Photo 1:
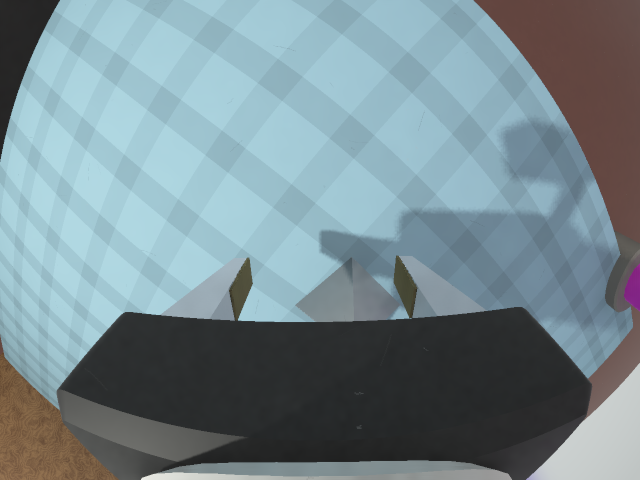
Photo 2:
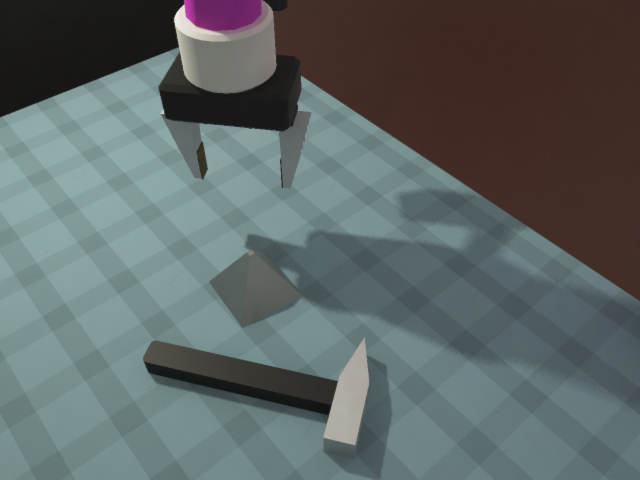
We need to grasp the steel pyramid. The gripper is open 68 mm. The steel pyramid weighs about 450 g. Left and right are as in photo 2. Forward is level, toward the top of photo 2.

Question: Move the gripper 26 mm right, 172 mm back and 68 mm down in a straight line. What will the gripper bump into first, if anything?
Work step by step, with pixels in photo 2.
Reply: Path of the gripper's tip: [244, 178] to [268, 402]
Height above the table: 66 mm to -2 mm
After 153 mm, a finger hits the hammer at [205, 352].
Answer: The hammer
